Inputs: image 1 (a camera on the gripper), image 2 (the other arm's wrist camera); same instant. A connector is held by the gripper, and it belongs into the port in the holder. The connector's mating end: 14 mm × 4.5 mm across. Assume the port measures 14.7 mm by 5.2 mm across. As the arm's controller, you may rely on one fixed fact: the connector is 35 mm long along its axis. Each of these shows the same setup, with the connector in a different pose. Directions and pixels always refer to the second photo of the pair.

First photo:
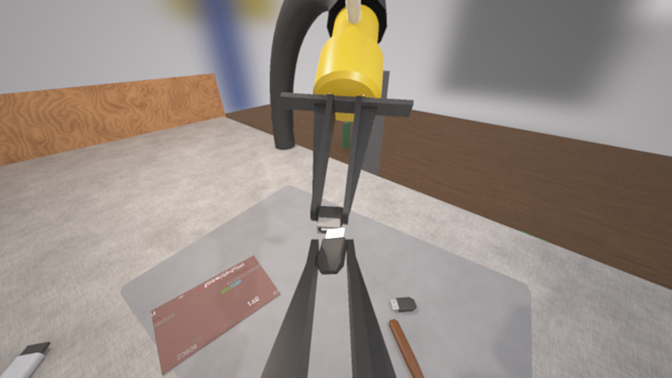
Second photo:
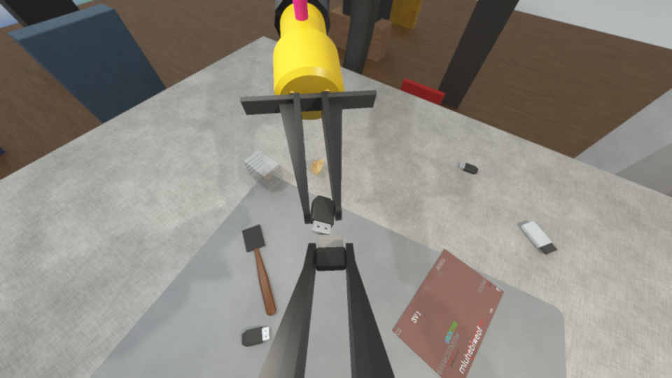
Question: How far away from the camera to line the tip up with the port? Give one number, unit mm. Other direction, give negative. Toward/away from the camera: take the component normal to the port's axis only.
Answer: 2.4
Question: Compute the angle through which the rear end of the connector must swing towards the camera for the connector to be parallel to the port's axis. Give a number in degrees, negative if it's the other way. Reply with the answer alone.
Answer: 8
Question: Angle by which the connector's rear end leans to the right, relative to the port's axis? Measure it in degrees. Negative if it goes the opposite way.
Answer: 5
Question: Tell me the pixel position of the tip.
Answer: (320, 233)

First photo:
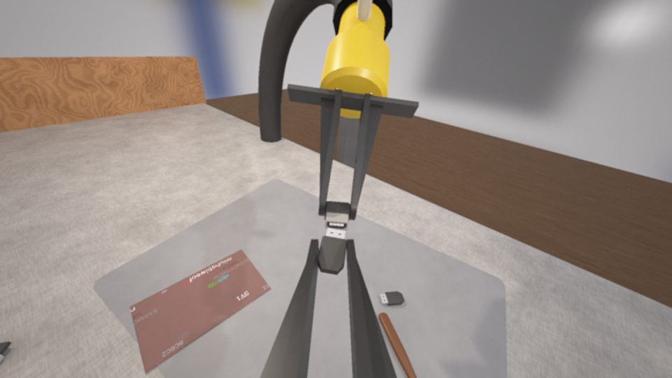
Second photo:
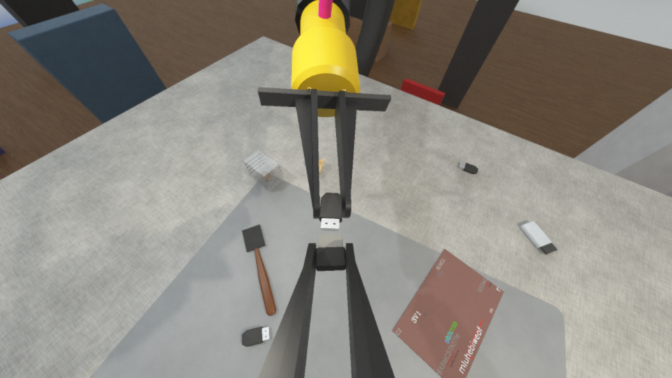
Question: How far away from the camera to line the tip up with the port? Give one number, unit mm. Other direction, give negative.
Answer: -0.1
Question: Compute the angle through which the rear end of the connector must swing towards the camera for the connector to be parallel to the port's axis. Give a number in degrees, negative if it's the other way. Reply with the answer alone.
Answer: 5
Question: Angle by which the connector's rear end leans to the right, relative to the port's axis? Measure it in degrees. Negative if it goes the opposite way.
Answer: 5
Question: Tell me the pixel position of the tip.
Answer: (329, 229)

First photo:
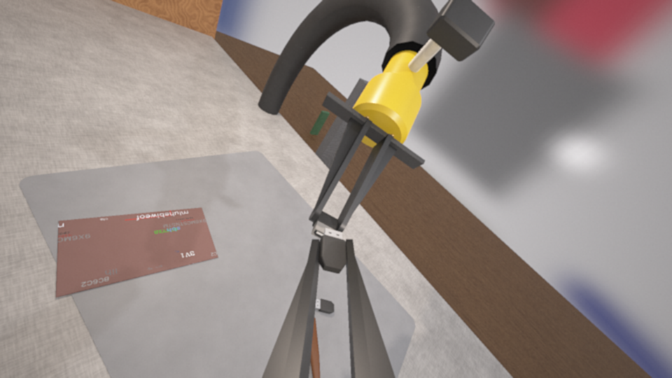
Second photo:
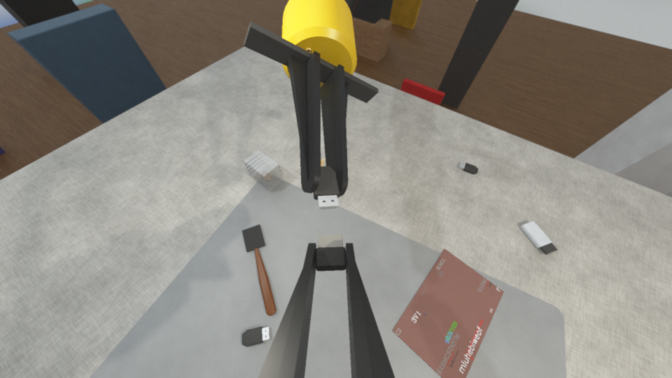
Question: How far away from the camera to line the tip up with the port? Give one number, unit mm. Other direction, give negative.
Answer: 22.9
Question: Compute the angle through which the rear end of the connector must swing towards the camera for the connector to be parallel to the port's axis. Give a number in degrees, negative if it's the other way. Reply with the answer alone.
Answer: -4
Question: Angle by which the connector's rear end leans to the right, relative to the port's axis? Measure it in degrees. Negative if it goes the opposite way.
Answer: -7
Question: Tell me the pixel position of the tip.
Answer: (328, 207)

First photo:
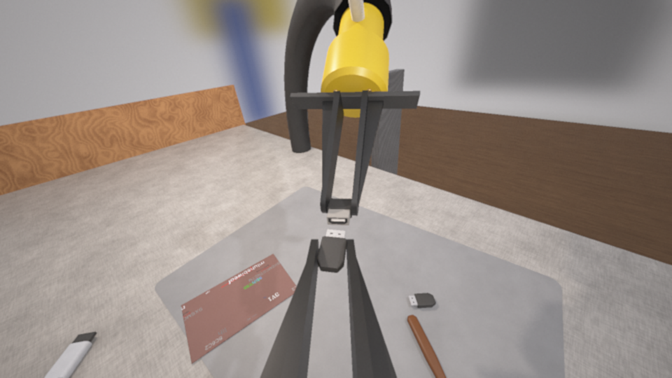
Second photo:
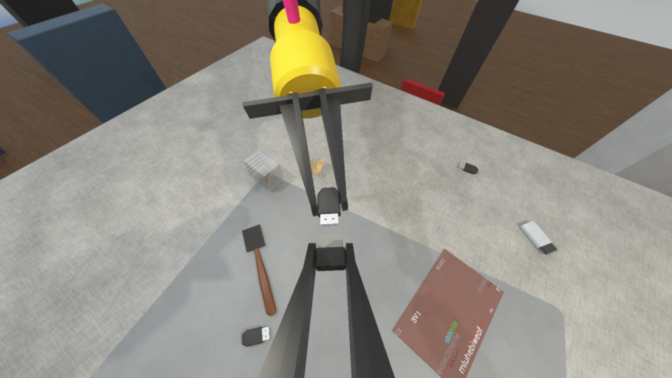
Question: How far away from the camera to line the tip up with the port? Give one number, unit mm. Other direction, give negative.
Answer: -1.5
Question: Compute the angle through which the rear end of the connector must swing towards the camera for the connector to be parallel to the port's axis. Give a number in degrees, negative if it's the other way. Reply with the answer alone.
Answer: 0
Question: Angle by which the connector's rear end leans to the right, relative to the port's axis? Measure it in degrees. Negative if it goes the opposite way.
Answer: 0
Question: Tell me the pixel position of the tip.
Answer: (329, 225)
